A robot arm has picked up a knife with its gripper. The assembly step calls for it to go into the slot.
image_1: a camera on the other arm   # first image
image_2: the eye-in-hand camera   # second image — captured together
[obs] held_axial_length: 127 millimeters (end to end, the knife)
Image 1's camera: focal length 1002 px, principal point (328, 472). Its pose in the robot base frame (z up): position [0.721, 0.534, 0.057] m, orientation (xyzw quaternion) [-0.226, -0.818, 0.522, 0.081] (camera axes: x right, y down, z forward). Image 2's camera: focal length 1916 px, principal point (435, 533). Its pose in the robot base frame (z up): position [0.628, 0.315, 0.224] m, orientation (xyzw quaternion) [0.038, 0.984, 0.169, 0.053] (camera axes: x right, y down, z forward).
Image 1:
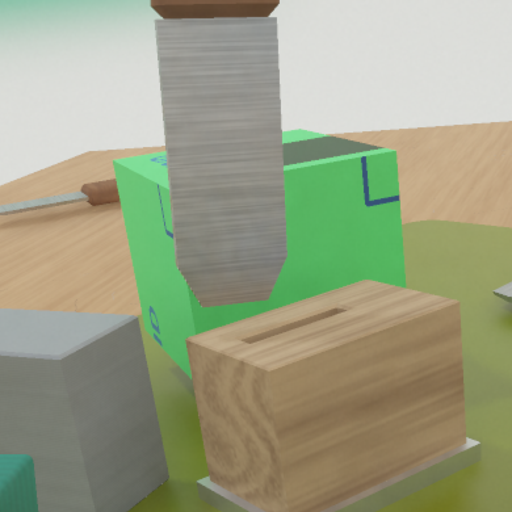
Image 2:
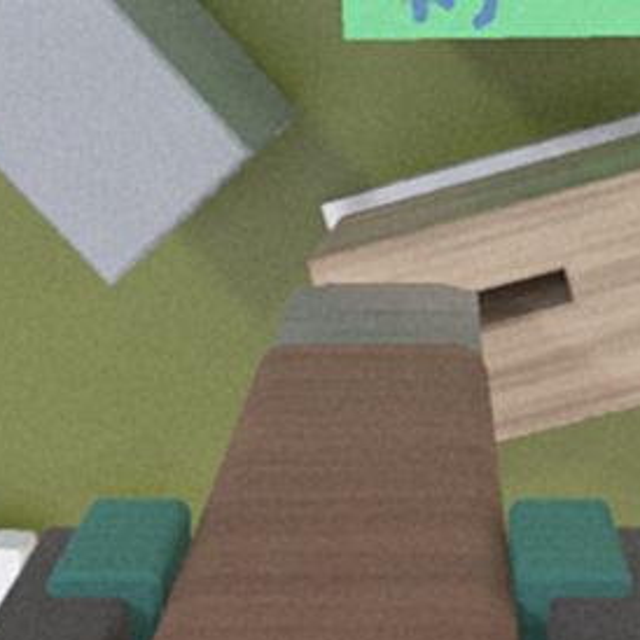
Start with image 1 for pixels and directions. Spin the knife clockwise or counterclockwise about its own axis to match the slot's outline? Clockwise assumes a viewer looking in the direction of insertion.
Counterclockwise
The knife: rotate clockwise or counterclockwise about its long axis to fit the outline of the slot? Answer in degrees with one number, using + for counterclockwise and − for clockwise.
16
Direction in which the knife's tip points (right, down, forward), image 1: [0.03, 0.92, 0.39]
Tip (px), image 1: (235, 303)
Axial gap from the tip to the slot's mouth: 5.0 mm
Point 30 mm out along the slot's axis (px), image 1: (275, 159)
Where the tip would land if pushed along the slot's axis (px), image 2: (390, 277)
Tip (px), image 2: (386, 285)
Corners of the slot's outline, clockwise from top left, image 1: (237, 337), (336, 304), (350, 308), (251, 342)
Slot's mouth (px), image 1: (295, 322)
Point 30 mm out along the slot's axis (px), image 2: (454, 375)
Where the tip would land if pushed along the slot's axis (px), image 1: (239, 328)
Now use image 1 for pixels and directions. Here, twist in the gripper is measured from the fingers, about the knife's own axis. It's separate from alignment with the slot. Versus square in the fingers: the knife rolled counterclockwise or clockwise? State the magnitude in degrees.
0°
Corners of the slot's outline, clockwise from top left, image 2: (376, 319), (564, 267), (574, 303), (386, 353)
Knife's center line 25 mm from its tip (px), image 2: (380, 332)
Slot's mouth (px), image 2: (474, 311)
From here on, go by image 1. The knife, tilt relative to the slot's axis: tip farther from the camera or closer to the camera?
Closer
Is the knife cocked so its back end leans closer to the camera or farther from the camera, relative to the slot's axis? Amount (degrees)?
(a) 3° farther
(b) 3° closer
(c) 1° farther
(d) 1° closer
a
